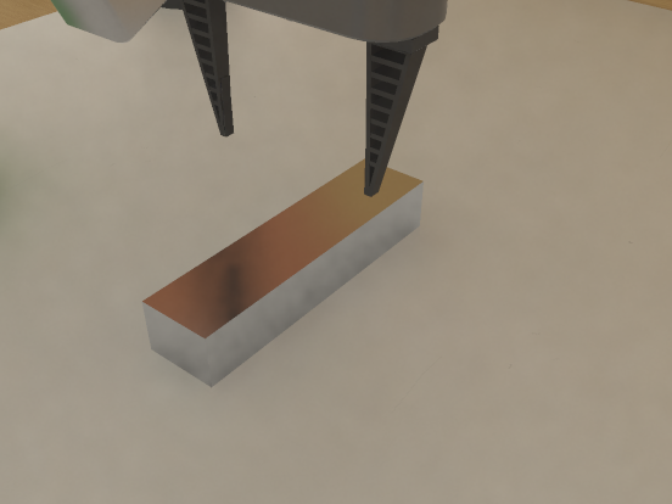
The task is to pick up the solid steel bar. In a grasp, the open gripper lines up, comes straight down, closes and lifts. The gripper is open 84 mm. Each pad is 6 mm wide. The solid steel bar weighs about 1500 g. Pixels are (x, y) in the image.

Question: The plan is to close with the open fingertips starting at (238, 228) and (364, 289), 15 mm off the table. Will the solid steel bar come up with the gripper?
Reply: Yes
